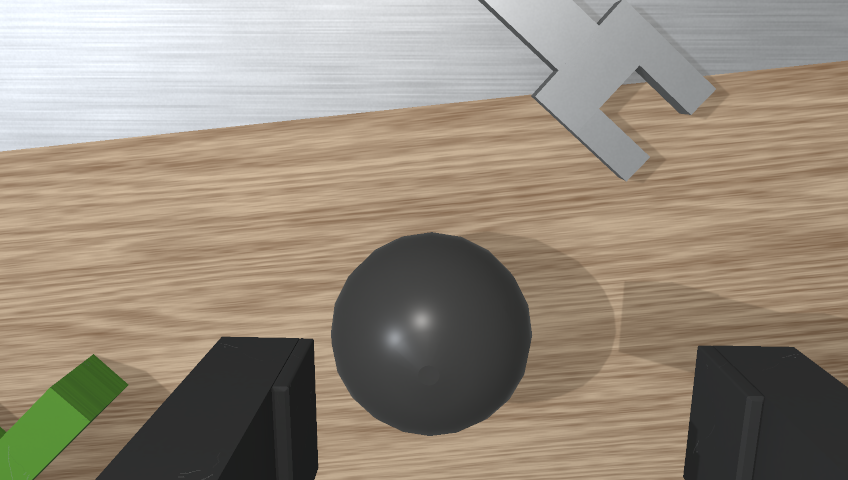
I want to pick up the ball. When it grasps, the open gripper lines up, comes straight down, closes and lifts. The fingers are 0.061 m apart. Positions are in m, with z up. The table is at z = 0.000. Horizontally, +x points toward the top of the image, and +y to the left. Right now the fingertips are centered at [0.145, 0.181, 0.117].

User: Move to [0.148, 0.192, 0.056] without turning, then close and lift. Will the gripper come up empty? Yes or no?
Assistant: Yes
